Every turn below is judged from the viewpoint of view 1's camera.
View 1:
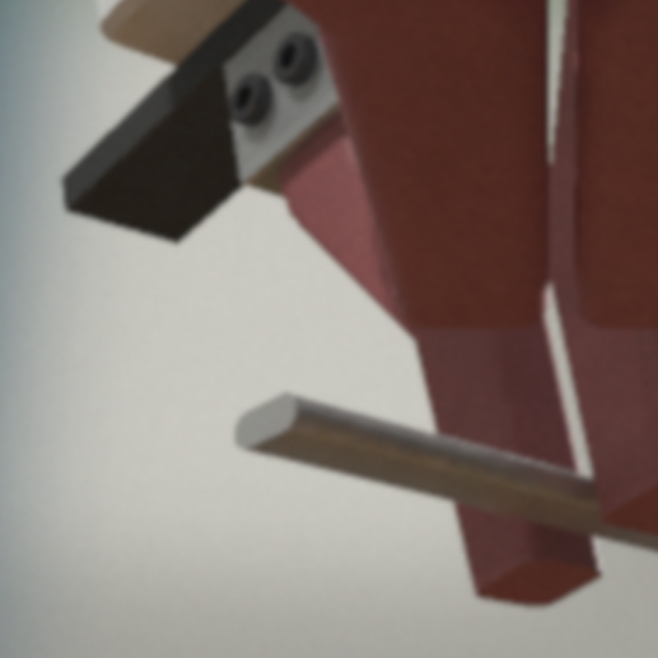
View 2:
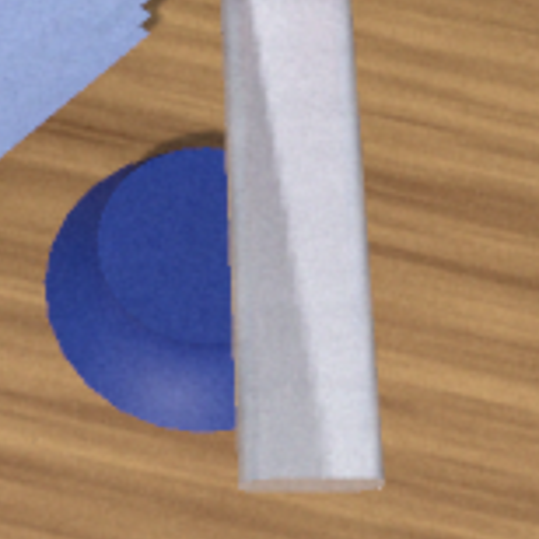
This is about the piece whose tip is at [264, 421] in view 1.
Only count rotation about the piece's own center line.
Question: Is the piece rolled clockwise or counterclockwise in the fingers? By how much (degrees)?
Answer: clockwise, 7 degrees
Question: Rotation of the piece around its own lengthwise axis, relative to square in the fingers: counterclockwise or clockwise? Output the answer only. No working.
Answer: clockwise
